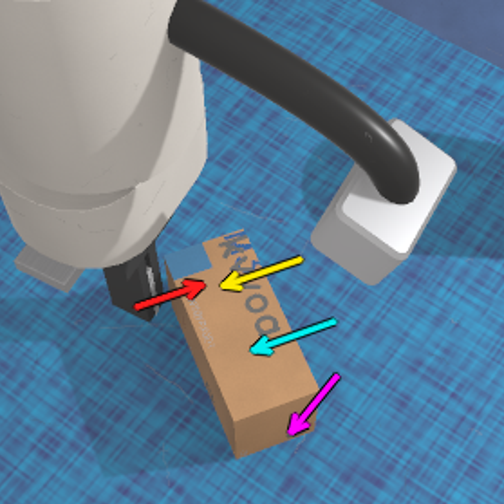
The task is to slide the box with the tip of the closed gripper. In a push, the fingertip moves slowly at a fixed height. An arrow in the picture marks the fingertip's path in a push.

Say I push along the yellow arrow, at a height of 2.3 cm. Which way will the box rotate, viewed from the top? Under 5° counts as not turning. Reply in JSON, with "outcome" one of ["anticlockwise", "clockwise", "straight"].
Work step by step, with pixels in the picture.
The push goes from (300, 259) to (223, 285).
In the picture, it goes mostly left.
The center of mass is at (239, 344).
The push's line passes above the center of mass.
Pushing left, above the center of mass, turns it counterclockwise.
Answer: {"outcome": "anticlockwise"}
